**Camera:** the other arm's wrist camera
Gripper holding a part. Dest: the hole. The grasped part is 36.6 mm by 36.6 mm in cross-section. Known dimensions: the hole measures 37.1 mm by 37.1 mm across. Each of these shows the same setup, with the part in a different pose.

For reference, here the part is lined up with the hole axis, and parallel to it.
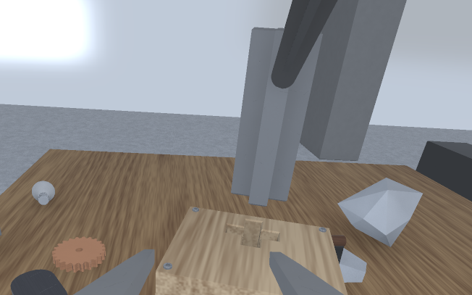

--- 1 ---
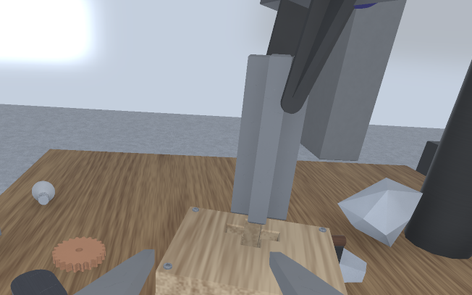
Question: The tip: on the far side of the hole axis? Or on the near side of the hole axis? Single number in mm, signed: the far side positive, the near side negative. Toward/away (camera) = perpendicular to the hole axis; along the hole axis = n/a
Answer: -2.8
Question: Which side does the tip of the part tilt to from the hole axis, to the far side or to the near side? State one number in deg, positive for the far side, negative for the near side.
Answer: -4.9

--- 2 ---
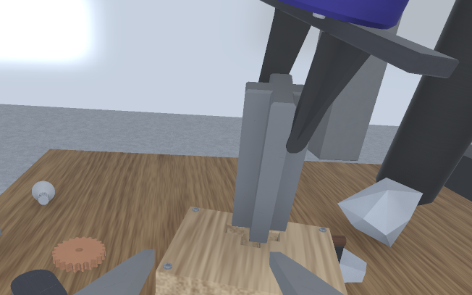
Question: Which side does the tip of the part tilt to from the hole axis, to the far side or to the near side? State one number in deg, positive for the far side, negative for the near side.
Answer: 16.8

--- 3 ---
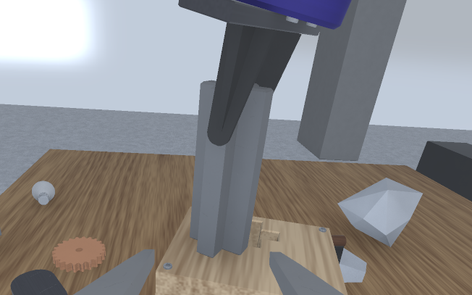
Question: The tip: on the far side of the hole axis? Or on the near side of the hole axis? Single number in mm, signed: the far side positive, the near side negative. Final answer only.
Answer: -25.0
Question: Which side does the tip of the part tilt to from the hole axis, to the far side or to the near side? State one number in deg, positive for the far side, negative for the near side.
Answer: 0.0

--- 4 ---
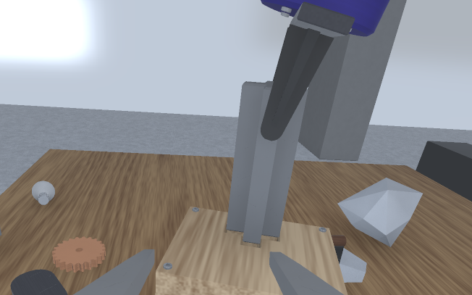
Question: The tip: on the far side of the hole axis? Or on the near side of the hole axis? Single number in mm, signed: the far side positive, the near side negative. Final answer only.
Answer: 0.1

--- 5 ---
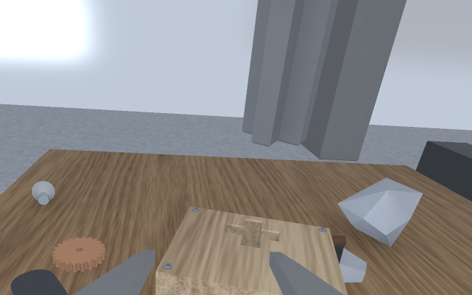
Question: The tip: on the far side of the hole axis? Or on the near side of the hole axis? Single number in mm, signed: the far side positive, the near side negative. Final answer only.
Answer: -3.0
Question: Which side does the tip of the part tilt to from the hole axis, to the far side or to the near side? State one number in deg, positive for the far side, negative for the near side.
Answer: 5.6

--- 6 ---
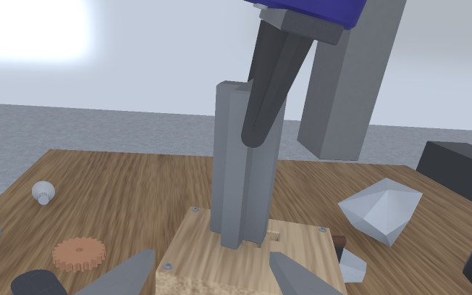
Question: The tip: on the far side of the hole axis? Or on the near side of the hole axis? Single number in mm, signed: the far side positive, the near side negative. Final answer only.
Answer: -10.1
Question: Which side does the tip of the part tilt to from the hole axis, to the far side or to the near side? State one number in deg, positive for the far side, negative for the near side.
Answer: 4.7

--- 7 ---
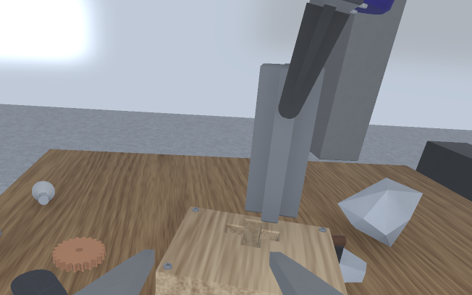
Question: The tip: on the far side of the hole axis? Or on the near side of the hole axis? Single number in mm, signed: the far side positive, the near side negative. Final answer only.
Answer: 14.2
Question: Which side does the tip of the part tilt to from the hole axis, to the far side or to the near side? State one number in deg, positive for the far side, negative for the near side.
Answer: -0.1
